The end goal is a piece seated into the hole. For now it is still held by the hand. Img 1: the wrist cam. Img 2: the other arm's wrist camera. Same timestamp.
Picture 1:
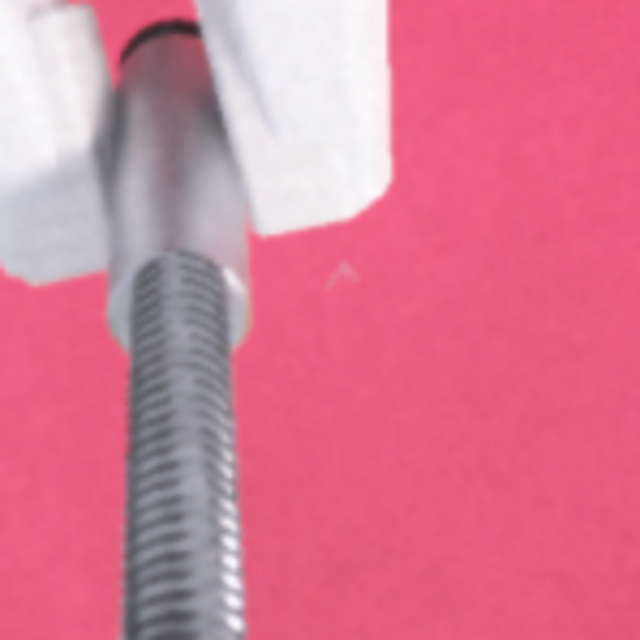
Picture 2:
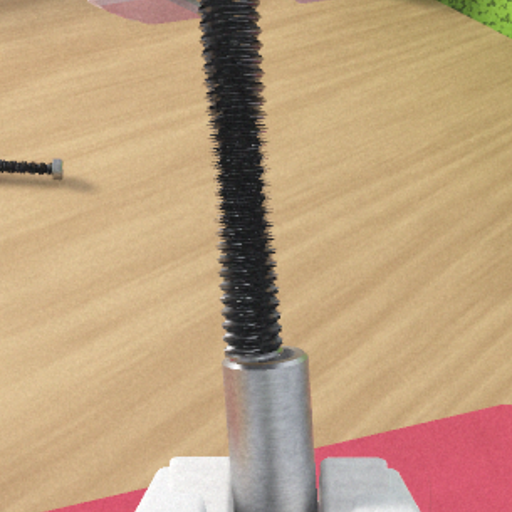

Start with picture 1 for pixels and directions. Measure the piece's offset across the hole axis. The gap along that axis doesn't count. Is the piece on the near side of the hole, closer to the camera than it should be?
Yes
